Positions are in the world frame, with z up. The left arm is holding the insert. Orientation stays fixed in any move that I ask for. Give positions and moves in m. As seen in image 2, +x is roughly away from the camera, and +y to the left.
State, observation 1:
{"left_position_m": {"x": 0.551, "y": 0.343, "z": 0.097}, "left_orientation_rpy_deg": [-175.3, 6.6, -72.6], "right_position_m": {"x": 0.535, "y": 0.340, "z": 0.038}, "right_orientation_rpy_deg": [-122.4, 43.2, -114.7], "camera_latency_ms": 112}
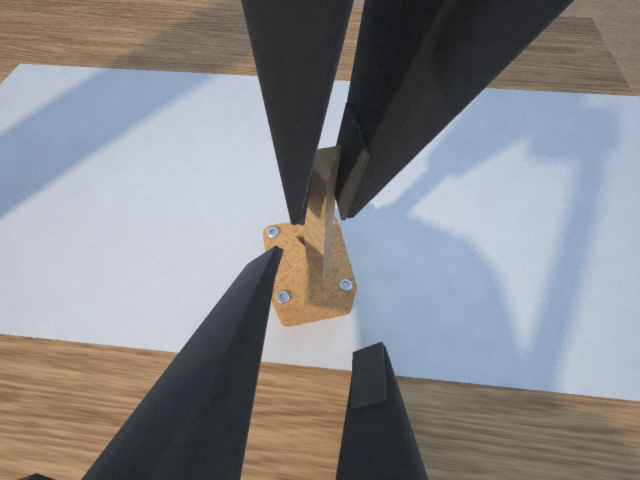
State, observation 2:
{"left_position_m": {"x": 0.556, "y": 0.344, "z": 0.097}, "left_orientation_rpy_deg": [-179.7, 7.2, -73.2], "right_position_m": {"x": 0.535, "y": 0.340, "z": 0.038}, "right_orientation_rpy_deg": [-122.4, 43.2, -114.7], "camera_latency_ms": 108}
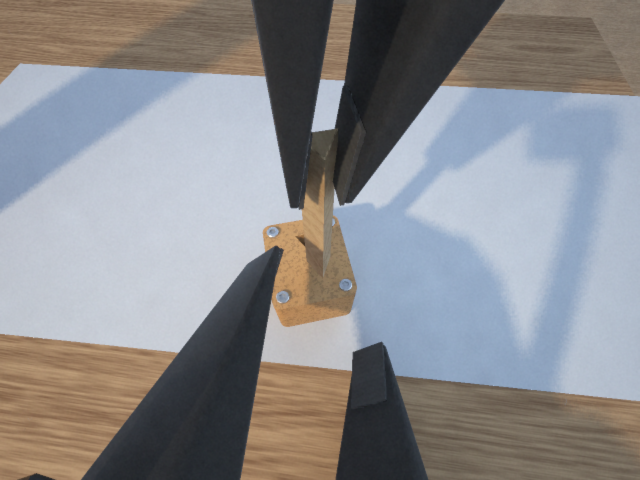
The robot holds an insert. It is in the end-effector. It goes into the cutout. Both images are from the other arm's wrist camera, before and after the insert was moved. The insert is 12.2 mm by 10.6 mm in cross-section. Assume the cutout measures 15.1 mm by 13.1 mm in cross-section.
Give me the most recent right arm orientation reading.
[-122.4, 43.2, -114.7]

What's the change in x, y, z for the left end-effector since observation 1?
{"x": 0.005, "y": 0.001, "z": 0.000}

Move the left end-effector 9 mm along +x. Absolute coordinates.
{"x": 0.565, "y": 0.344, "z": 0.097}
